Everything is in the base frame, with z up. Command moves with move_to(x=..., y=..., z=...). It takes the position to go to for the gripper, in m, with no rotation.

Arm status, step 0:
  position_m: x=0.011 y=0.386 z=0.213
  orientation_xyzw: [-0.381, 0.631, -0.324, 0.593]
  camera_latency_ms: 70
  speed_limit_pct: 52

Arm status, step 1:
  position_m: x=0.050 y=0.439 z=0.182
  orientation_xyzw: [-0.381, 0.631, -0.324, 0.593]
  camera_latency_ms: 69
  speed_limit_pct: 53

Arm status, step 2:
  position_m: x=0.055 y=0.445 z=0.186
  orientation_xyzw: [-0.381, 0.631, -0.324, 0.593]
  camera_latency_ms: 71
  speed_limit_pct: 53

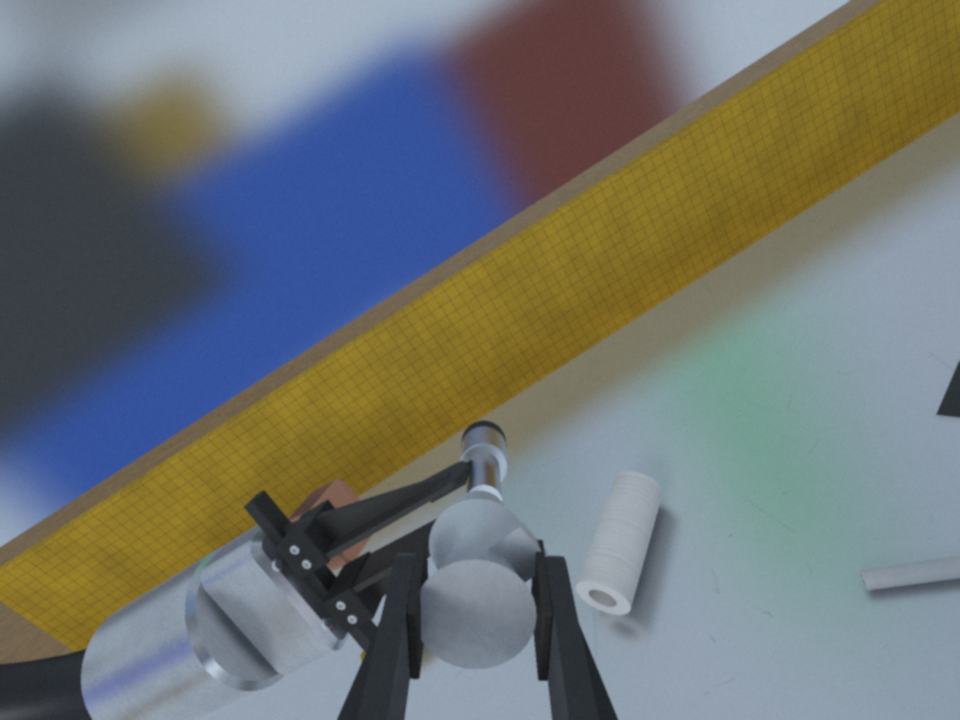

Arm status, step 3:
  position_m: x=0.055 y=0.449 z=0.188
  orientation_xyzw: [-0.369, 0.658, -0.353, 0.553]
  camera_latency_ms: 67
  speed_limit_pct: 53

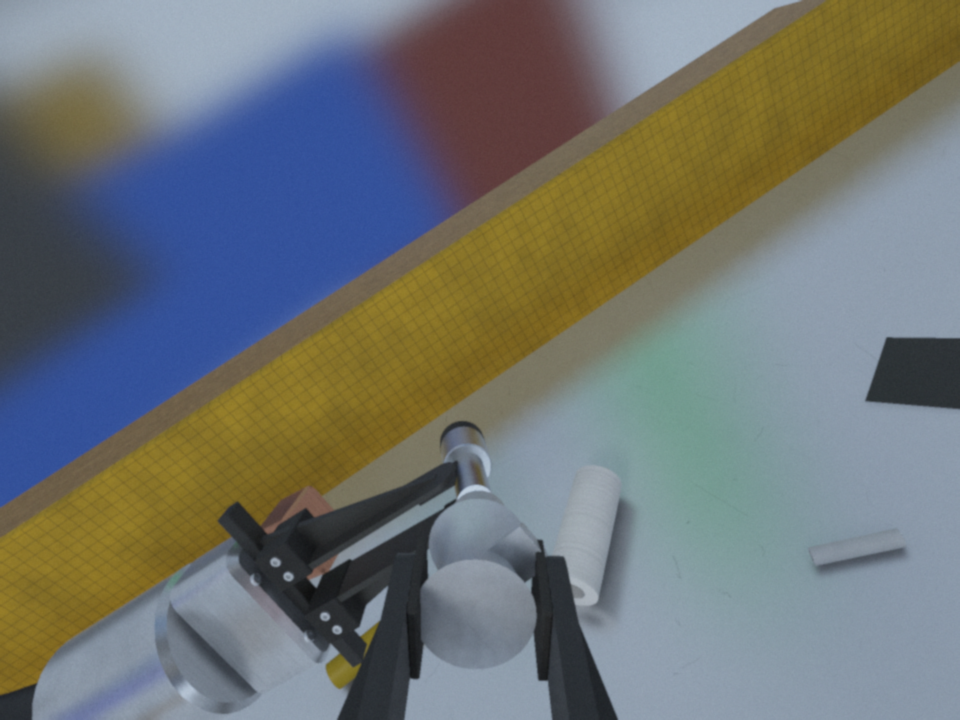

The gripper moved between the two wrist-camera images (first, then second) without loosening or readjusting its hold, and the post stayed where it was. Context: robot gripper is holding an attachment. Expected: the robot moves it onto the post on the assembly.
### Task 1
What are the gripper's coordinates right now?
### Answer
x=0.055 y=0.449 z=0.188
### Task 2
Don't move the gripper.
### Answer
move_to(x=0.055, y=0.449, z=0.188)
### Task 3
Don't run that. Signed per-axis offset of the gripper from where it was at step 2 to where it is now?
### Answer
x=0.000 y=0.004 z=0.002
